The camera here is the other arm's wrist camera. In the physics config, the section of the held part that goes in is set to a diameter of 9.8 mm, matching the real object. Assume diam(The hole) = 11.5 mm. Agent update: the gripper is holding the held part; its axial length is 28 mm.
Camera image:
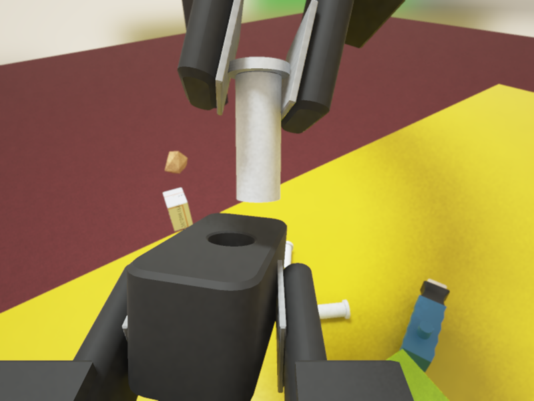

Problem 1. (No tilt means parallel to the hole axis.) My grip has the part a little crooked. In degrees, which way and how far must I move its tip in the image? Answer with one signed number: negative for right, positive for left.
3.5°
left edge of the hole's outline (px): (207, 236)
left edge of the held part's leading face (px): (236, 198)
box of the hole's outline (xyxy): [207, 231, 255, 245]
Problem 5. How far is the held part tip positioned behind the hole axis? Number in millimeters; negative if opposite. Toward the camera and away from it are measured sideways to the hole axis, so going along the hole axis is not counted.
-4.0
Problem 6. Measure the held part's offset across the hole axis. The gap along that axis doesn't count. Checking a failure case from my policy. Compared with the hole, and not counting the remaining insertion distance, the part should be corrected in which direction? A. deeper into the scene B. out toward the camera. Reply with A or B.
A
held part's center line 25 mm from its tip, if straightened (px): (265, 81)
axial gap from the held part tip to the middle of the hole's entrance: 10.8 mm
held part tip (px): (258, 198)
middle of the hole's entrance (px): (231, 238)
